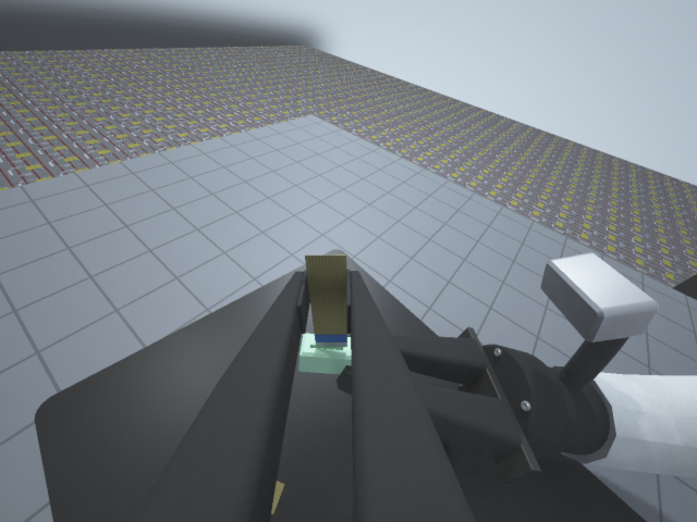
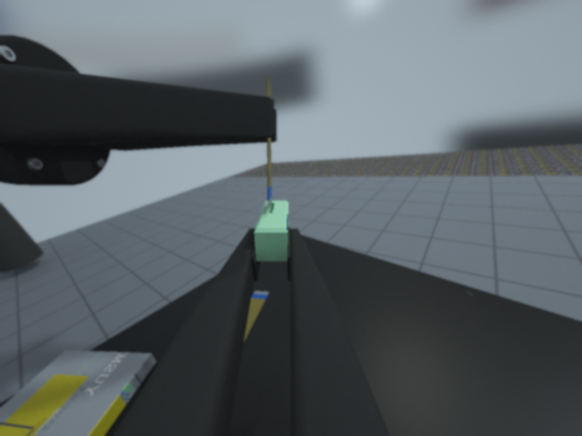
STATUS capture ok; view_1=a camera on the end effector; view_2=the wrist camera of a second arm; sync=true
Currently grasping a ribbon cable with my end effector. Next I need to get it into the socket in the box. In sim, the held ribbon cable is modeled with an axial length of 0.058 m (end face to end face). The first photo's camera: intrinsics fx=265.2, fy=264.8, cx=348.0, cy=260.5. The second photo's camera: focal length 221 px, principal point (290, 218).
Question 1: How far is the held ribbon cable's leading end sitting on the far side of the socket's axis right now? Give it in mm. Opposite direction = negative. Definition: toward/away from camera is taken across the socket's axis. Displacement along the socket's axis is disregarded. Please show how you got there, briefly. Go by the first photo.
The first photo: tip at (331, 346), socket at (326, 347)
The second photo: tip at (269, 205), socket at (271, 207)
Let g be the gap along the axis, d the offset away from the first photo's camera, and s the offset to the right in the first photo
s ≈ 2.5 mm
In the first photo it looks 0.7 mm out along the axis: 0.58 g + 0.82 d - 0.01 s = 0.7
In the second photo it looks 1.1 mm out along the axis: 0.94 g - 0.06 d - 0.33 s = 1.1
Solving: g = 2.0 mm, d = -0.5 mm
Answer: -0.5

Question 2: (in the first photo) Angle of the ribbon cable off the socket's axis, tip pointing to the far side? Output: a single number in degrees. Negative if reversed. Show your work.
If it were straight, the ribbon cable would be seen about 36° from end-on
It's seen about 36° from end-on
Its back end leans 36 - 36 = 0°
Answer: 0

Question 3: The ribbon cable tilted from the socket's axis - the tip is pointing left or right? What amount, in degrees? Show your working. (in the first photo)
Tip at (331, 346)
50 mm back along its center line: (326, 270)
If it were straight, that would be at (344, 272)
The difference has a component of 17.9 px left
At about 2.45 px/mm, that's 17.9 / 2.45 = 7.3 mm
Its back end leans asin(7.3 / 50) = 8° that way, so its tip points right
Answer: 8 deg right

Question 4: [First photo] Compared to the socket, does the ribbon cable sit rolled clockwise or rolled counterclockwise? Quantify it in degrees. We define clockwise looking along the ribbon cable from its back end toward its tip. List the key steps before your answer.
Across its tip, its midline runs from (315, 346) to (347, 346)
Matched to the socket, that would run from (315, 346) to (347, 346)
So it's rolled about 0°
Answer: 0 deg

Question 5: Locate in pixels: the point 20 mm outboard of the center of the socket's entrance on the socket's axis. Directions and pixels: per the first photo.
(330, 322)

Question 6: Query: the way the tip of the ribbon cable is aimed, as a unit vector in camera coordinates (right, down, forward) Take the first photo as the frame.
[0.00, 0.81, 0.59]

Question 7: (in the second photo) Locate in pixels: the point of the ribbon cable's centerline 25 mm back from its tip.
(269, 156)

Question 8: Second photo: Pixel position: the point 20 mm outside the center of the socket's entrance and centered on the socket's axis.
(270, 170)

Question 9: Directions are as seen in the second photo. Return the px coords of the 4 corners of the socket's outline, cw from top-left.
(271, 202), (274, 202), (272, 213), (268, 213)

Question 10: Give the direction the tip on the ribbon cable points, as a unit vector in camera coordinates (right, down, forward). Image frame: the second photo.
[-0.01, 0.97, 0.24]

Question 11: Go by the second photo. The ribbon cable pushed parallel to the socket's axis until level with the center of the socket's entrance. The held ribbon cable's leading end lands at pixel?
(270, 209)

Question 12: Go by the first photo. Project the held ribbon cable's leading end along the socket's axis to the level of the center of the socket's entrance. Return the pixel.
(331, 348)
